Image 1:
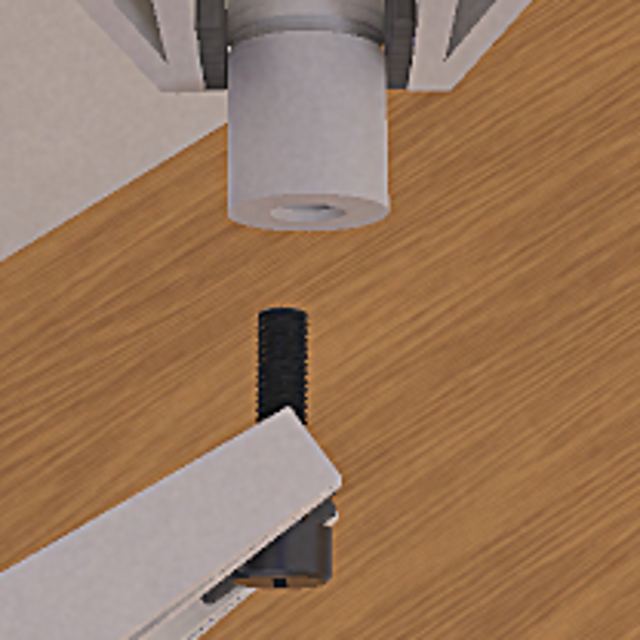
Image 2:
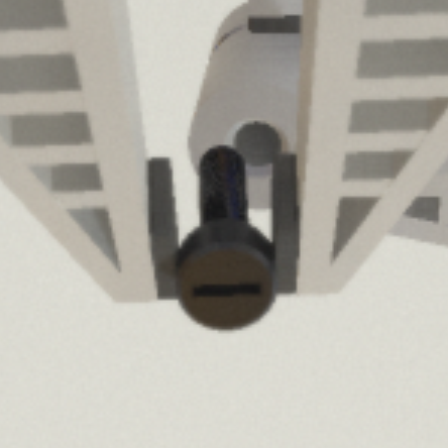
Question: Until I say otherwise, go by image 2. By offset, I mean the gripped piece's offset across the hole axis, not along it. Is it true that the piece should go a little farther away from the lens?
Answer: Yes
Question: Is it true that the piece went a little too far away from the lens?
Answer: No
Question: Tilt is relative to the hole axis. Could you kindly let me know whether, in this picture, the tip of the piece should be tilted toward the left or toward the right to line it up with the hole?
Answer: The tip should be tilted toward the right.
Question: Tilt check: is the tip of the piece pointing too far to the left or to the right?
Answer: left
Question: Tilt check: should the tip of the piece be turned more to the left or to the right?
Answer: right
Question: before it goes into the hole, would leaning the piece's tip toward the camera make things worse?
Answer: no
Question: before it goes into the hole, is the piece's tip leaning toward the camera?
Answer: no
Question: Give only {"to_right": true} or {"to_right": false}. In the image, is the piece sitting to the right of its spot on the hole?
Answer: {"to_right": false}
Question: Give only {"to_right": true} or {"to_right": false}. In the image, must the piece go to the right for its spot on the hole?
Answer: {"to_right": true}
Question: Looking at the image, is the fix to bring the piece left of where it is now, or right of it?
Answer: The fix is to bring it right.
